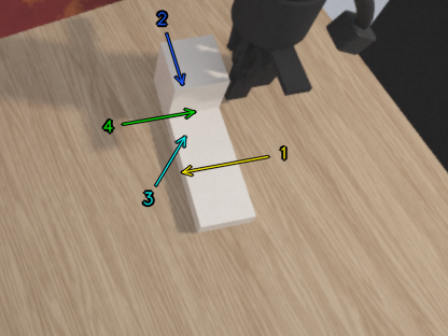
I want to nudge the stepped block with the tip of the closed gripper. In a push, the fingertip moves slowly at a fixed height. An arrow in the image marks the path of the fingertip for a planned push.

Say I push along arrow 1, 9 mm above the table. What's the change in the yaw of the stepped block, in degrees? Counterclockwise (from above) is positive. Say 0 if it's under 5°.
-38
